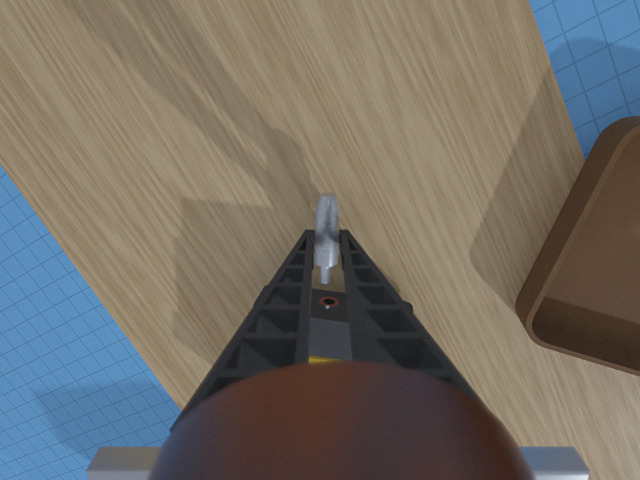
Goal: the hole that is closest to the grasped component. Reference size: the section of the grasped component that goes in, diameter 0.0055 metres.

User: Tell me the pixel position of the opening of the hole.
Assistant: [329, 301]
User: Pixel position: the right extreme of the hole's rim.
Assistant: [335, 302]
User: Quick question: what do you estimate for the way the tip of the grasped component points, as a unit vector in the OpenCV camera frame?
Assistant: [-0.03, 0.93, 0.37]
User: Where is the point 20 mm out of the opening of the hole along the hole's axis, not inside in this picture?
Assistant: [332, 264]
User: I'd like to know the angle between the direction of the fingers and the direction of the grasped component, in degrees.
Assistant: 90°
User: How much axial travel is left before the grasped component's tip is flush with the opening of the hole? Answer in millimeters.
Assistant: 9.9 mm
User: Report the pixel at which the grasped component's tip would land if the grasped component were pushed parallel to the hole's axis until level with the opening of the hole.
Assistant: [323, 300]
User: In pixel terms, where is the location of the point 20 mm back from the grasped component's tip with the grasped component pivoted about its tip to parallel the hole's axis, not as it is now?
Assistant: [328, 243]
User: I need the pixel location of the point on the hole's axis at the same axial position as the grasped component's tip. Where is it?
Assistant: [330, 283]
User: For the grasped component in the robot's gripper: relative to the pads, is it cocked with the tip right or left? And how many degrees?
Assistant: left, 2°
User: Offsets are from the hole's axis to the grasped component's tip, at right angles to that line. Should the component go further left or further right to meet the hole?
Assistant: right
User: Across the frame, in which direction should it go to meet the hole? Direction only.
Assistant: right
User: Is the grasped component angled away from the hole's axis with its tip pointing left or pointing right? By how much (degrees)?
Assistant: right, 2°
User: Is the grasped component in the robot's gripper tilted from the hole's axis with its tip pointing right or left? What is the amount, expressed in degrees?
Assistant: right, 2°
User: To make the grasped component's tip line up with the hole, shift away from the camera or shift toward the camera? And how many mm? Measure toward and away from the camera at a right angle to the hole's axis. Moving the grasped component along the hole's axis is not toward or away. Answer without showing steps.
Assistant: toward, 0.3 mm
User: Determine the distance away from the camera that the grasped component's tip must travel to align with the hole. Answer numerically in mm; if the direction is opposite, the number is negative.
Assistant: -0.3
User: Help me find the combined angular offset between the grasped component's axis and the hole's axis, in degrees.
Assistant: 2°
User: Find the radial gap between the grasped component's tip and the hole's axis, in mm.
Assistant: 2.7 mm
